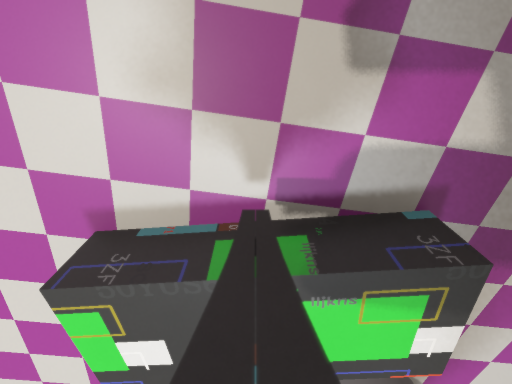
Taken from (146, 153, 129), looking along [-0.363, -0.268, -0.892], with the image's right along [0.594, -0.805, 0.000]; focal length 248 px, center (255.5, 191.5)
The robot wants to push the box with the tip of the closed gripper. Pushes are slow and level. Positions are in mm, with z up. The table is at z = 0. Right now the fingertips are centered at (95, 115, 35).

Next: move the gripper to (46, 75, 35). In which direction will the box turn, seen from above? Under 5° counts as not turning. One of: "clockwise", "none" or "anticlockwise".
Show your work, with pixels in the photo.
The push goes from (255, 223) to (260, 315).
In the photo, it goes mostly down.
The center of mass is at (263, 301). Projected to the push's height, it's at (264, 319).
The push's line passes through the center of mass.
Pushing down, through the center of mass, slides it with almost no turn.
Answer: none

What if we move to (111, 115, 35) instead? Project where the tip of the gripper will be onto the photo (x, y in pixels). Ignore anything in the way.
(277, 198)

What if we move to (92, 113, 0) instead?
(255, 194)
